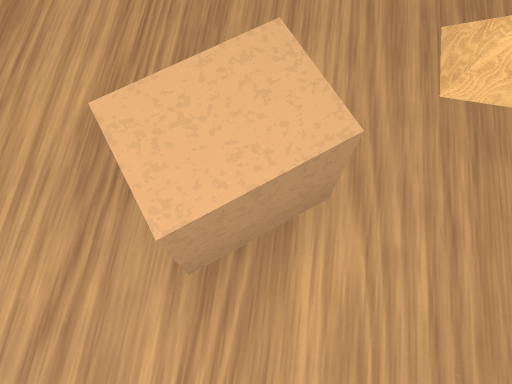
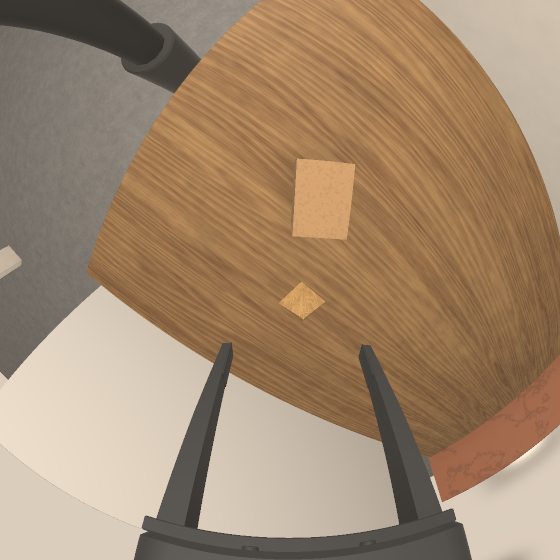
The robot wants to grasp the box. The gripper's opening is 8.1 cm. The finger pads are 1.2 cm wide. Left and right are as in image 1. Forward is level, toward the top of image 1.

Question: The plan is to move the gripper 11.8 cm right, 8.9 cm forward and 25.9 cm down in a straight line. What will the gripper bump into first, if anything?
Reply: The table
